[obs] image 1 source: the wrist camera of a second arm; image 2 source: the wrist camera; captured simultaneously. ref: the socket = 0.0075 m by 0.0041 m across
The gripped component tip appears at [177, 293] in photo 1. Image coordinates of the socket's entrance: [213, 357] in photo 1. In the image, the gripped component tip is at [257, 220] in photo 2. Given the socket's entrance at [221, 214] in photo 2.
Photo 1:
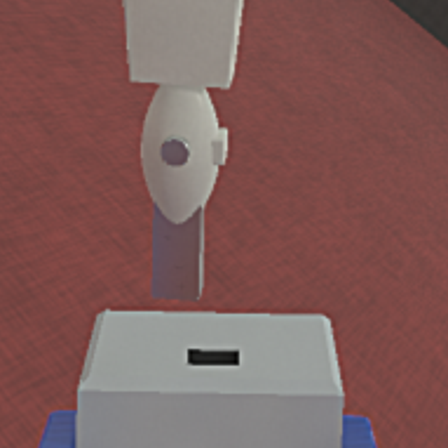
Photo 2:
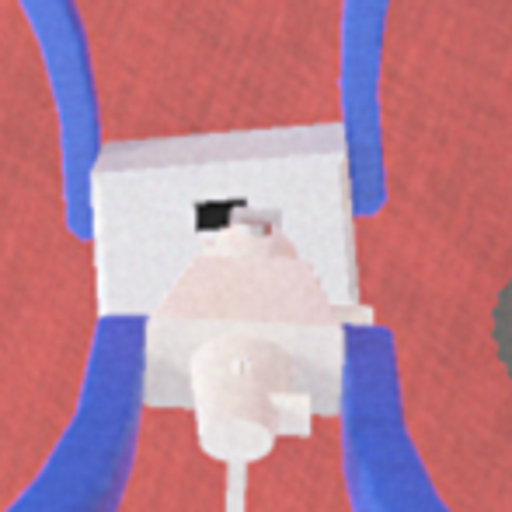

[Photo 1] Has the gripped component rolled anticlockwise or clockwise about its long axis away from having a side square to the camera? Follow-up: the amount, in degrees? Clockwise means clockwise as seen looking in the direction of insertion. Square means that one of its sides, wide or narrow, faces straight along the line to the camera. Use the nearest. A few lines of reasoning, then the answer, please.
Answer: Across its tip, its midline runs from [153, 291] to [200, 295]
Square to the camera, that would run from [153, 293] to [200, 293]
So it's rolled about 10° clockwise
Final answer: clockwise, 10°
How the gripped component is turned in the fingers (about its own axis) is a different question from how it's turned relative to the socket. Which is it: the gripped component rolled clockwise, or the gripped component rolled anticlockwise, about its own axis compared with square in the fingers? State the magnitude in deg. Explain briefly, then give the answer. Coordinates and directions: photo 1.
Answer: Across its tip, its midline runs from [153, 291] to [200, 295]
Square in the fingers, that would run from [153, 291] to [200, 295]
So it's rolled about 0°
Final answer: 0°
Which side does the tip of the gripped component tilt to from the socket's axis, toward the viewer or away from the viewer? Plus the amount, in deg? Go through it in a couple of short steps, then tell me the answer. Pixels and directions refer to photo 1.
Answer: Tip at [177, 293]
30 mm back along its center line: [182, 90]
If it were straight, that would be at [184, 82]
The difference has a component of 6.6 px toward the viewer
At about 2.06 px/mm, that's 6.6 / 2.06 = 3.2 mm
Its back end leans asin(3.2 / 30) = 6° that way, so its tip points away from the viewer
Final answer: away, 6°
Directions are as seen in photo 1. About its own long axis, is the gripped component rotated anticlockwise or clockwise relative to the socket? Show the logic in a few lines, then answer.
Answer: Across its tip, its midline runs from [153, 291] to [200, 295]
Matched to the socket, that would run from [153, 292] to [200, 293]
So it's rolled about 7° clockwise
Final answer: clockwise
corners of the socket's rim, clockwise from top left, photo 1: [188, 349], [239, 350], [239, 365], [186, 364]
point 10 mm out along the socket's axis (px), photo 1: [215, 289]
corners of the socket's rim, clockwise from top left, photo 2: [193, 201], [246, 197], [248, 228], [195, 232]
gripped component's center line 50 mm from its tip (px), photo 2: [246, 328]
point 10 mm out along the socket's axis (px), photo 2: [218, 239]
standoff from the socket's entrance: 10.3 mm
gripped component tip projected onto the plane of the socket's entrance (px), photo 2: [258, 196]
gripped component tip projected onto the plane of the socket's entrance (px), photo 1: [174, 364]
